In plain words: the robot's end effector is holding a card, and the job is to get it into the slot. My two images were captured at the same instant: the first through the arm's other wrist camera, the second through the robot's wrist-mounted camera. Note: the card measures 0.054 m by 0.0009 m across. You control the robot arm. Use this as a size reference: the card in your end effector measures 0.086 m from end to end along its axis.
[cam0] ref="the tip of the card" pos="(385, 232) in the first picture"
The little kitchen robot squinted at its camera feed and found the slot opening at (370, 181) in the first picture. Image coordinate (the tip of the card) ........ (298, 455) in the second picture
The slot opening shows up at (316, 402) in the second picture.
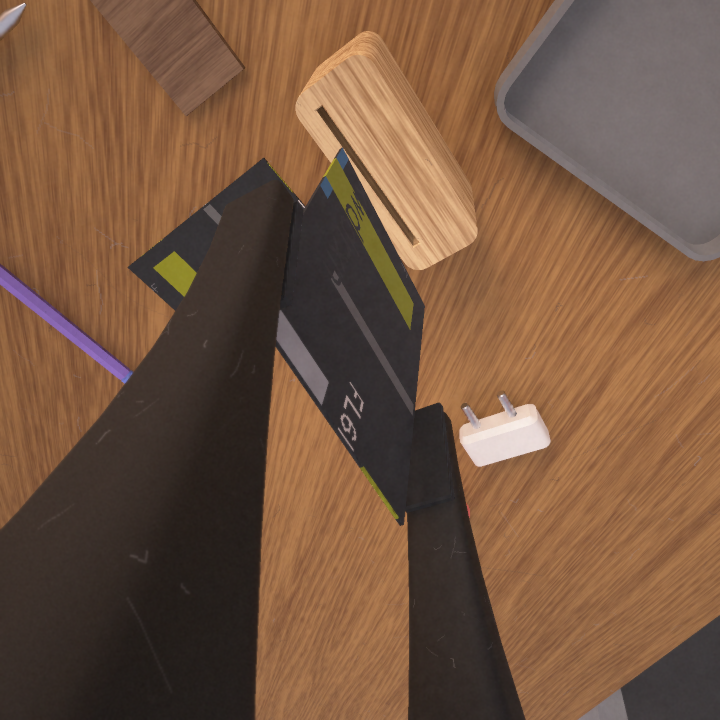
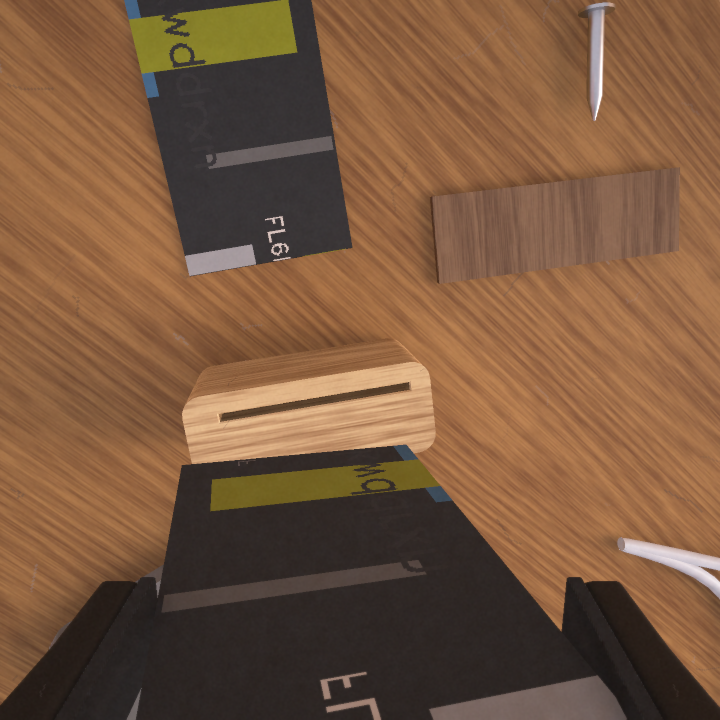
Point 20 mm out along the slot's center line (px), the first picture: (365, 207)
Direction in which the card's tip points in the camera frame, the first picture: [0.13, -0.57, 0.81]
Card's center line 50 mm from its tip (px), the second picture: (336, 573)
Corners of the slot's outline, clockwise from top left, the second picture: (218, 414), (409, 382), (409, 390), (220, 422)
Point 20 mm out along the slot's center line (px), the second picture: (321, 425)
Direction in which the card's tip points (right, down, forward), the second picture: [-0.23, -0.21, 0.95]
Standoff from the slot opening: 2.9 cm
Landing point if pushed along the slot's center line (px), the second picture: (295, 416)
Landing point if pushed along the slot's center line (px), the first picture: (390, 192)
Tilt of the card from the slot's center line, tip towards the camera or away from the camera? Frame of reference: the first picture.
Away
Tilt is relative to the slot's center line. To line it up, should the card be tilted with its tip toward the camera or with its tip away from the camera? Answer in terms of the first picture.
Tilt it 3.5° with its tip toward the camera.
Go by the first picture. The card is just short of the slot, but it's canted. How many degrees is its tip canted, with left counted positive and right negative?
-3.1°
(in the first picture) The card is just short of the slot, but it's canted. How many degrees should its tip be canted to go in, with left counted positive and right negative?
+3.1°
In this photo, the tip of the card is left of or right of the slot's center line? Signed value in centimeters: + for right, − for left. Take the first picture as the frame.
0.7
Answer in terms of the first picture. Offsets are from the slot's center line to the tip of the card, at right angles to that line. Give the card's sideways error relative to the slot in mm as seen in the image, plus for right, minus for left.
+7 mm
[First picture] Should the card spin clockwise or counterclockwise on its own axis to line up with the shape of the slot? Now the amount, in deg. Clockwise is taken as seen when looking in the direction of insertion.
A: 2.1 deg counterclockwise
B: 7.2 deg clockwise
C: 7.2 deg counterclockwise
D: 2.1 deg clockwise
C
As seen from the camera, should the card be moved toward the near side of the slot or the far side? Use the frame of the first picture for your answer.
near
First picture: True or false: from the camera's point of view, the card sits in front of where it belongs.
False
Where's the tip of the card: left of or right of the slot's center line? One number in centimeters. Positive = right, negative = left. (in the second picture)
-0.7
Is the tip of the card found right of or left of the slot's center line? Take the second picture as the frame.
Left
